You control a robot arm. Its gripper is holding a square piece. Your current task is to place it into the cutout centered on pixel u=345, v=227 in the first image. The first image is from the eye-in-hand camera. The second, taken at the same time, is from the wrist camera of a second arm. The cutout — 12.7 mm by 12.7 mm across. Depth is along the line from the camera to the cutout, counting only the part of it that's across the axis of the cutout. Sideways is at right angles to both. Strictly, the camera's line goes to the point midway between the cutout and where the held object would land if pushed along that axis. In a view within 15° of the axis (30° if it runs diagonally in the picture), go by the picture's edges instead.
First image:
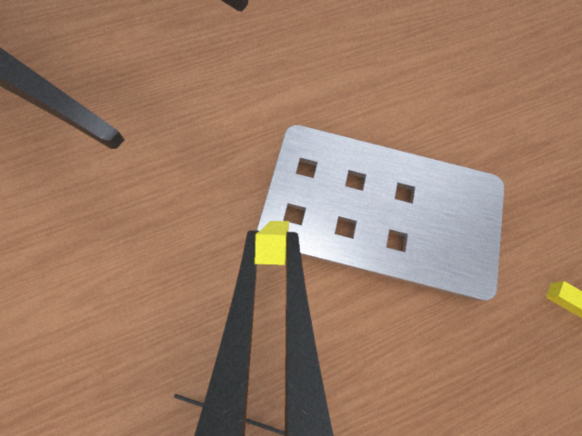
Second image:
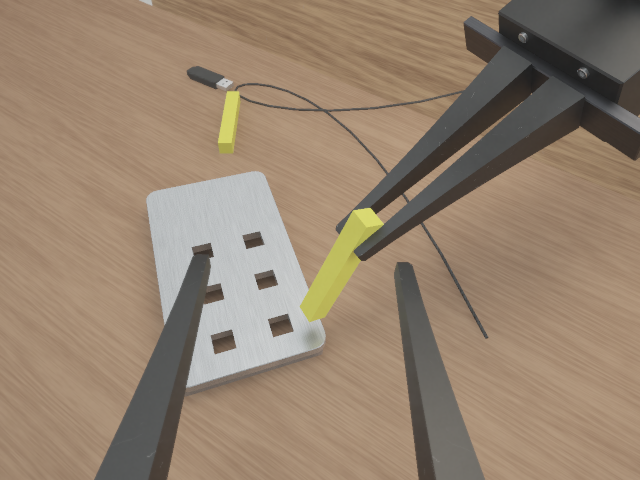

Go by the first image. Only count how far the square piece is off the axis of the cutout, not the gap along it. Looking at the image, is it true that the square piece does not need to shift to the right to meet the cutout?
No
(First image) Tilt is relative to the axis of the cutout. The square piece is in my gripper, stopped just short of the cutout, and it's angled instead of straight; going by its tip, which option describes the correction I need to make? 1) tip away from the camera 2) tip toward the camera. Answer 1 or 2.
2
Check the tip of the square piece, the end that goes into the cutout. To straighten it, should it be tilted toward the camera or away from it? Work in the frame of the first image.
Toward the camera
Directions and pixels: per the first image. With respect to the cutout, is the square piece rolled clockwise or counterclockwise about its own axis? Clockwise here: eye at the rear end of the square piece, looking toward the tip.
Counterclockwise
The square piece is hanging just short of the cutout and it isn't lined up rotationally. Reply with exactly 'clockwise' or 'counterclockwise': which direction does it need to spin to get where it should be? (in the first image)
clockwise
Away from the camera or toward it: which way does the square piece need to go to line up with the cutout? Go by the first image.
away
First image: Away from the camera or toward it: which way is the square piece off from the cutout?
toward
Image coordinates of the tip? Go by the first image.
(279, 230)
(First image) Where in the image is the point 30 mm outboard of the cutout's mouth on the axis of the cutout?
(356, 213)
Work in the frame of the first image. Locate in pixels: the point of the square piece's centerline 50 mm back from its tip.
(274, 241)
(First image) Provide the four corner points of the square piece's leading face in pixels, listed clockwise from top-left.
(270, 220), (289, 221), (288, 240), (269, 239)
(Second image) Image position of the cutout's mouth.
(266, 279)
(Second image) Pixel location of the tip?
(312, 312)
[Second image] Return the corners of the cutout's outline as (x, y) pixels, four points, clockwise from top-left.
(253, 274), (273, 269), (278, 285), (258, 290)
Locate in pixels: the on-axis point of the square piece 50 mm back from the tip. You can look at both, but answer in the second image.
(347, 253)
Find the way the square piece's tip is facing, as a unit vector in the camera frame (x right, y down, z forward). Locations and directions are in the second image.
[-0.37, 0.68, 0.63]
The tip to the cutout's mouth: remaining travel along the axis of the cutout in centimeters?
1.63 cm
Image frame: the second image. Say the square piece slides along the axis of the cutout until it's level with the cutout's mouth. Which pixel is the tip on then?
(311, 325)
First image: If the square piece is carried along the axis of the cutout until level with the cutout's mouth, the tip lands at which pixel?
(278, 236)
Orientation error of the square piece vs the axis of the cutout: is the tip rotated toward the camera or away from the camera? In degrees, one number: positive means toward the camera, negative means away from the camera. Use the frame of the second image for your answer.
+6
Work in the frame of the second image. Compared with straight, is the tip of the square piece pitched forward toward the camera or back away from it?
The tip is pitched forward toward the camera.
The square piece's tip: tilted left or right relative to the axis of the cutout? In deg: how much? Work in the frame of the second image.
Left, 20 degrees
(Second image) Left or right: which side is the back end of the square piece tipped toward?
Right
